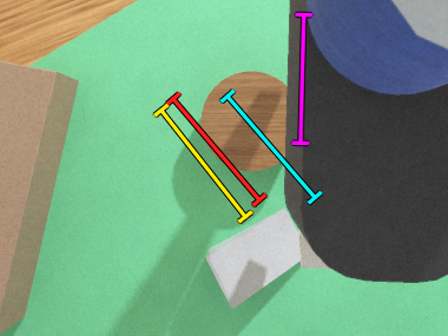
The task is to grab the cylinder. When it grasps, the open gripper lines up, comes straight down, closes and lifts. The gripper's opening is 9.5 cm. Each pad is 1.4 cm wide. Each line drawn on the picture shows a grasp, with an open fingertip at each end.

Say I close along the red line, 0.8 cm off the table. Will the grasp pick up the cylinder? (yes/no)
no
